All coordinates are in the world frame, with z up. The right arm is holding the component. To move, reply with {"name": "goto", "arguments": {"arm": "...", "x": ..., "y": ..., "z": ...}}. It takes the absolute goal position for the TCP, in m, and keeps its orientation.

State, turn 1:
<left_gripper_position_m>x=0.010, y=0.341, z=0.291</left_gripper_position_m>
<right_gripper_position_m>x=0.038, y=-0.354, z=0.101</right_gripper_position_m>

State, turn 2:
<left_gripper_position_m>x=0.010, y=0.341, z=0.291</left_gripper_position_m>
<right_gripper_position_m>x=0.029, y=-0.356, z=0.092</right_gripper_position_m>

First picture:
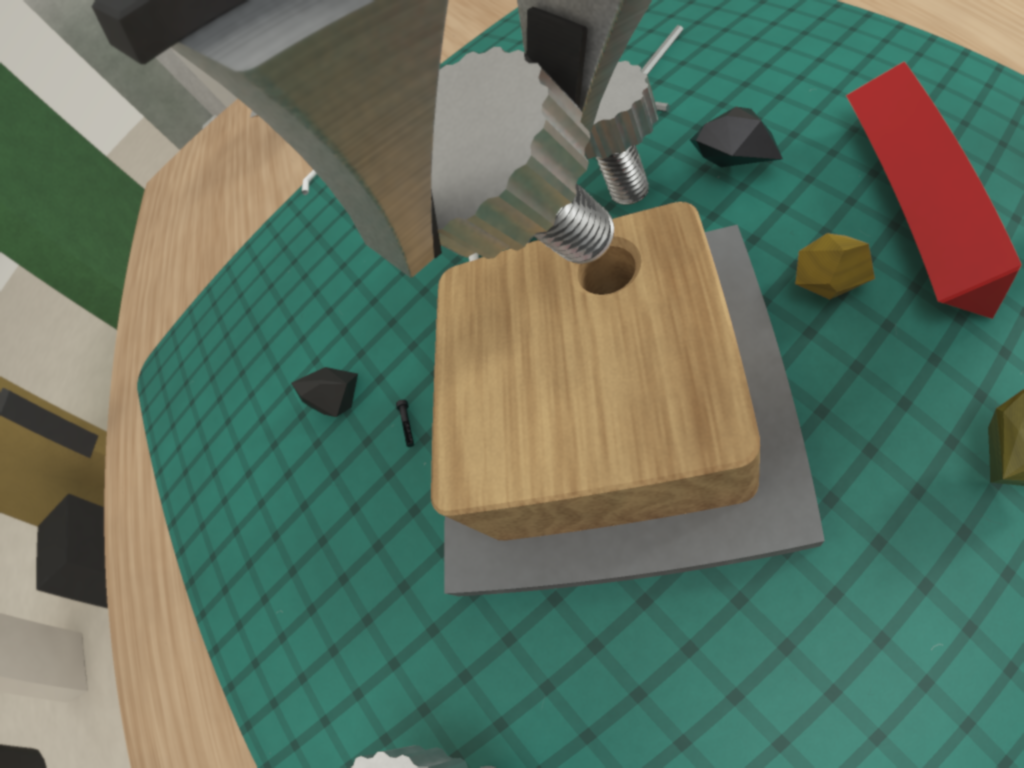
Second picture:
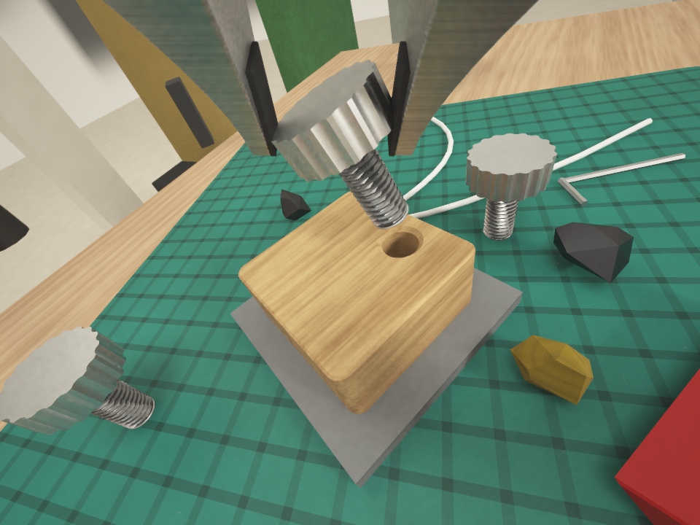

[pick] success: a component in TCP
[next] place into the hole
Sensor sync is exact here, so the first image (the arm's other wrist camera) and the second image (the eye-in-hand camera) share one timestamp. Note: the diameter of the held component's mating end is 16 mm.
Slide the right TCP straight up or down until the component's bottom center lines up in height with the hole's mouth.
{"name": "goto", "arguments": {"arm": "right", "x": 0.029, "y": -0.356, "z": 0.077}}
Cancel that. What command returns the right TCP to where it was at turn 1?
{"name": "goto", "arguments": {"arm": "right", "x": 0.038, "y": -0.354, "z": 0.101}}
